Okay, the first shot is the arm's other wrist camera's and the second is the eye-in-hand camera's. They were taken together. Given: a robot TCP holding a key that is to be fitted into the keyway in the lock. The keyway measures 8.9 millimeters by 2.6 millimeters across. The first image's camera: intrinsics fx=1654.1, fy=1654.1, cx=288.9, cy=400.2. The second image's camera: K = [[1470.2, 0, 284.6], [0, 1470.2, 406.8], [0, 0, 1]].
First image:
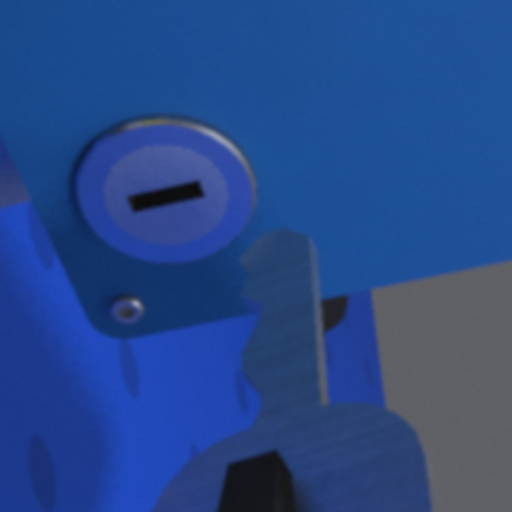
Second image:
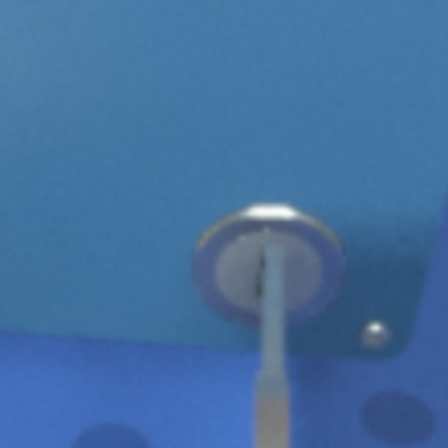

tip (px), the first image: (275, 238)
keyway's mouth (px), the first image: (165, 196)
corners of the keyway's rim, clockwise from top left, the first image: (125, 195), (199, 179), (205, 196), (133, 212)
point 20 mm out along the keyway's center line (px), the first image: (158, 310)
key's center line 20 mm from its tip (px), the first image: (281, 361)
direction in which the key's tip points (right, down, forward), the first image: [-0.03, -0.69, 0.72]
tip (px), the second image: (273, 258)
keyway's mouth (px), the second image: (268, 273)
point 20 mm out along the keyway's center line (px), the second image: (269, 375)
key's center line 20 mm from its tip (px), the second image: (273, 367)
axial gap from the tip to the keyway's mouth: 13.4 mm
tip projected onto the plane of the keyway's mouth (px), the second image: (272, 192)
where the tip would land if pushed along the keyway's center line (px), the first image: (274, 164)
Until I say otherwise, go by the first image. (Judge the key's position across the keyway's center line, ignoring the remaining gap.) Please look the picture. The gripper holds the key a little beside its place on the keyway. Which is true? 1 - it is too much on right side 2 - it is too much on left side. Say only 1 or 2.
1
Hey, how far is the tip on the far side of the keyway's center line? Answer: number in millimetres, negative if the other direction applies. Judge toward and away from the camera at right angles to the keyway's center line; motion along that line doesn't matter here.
-5.2
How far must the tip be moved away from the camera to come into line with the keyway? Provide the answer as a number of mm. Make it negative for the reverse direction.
5.2
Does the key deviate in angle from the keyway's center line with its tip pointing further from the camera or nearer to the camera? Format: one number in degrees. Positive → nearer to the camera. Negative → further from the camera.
-1
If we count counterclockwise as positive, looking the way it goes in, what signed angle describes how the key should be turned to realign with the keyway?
-7°
